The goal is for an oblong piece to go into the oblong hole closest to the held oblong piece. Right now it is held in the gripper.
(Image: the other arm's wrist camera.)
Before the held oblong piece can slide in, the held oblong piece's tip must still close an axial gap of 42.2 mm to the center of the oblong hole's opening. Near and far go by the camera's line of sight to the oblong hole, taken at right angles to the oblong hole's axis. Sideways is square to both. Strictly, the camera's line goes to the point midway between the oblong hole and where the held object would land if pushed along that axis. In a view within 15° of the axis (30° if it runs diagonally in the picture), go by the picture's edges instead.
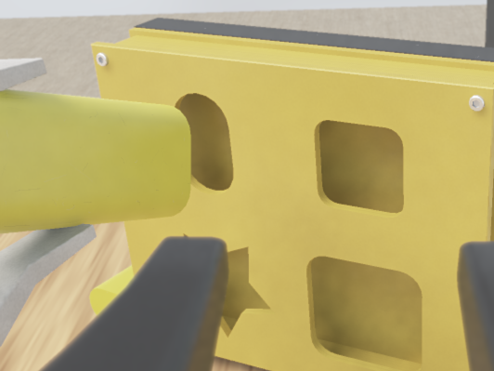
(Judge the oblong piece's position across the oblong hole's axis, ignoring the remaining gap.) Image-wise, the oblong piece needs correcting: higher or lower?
Lower

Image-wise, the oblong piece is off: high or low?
High

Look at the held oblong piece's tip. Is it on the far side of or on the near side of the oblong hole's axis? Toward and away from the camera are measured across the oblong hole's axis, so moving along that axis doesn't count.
Near side

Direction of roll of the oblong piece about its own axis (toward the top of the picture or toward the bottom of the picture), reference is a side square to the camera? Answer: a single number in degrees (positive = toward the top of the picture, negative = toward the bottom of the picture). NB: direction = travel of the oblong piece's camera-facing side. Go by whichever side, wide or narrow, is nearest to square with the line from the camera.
-1.3

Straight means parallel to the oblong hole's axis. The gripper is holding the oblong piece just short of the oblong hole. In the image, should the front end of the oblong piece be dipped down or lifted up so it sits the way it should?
up

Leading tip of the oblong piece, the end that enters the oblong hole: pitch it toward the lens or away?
Toward the lens

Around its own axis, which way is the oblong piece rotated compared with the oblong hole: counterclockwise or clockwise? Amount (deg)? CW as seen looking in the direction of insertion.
Counterclockwise, 6.7°

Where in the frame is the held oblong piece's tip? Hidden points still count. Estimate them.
(164, 161)

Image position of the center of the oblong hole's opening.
(203, 145)

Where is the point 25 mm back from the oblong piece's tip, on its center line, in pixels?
(115, 161)

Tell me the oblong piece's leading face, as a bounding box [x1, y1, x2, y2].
[139, 105, 190, 216]

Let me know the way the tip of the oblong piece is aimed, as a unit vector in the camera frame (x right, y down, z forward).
[0.39, -0.08, 0.92]

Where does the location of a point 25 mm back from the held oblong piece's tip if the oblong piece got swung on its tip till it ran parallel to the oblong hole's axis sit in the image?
(117, 189)

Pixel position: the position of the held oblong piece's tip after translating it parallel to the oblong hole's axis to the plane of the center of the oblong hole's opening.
(230, 121)
